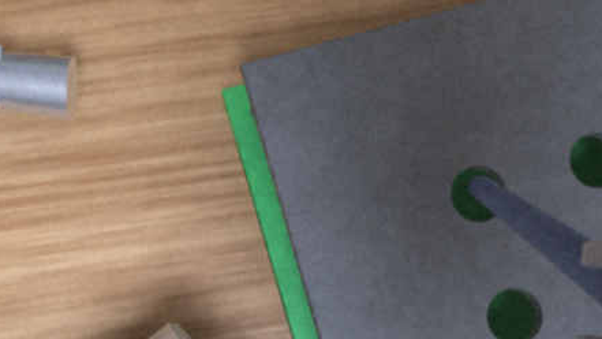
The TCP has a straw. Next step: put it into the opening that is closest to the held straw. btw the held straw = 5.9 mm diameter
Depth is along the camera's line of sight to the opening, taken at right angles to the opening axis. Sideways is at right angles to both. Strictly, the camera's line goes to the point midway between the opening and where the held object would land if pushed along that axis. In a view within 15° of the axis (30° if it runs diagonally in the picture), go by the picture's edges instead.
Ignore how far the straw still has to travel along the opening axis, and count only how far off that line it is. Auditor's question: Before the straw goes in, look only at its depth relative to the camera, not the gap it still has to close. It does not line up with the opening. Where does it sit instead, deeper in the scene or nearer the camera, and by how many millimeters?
Nearer the camera, 2.4 mm

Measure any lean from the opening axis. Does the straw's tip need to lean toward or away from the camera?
It needs to lean toward the camera.

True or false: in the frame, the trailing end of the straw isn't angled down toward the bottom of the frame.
False

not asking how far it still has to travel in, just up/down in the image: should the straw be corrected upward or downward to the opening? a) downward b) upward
a

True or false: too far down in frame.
False

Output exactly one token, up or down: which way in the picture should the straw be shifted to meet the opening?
down
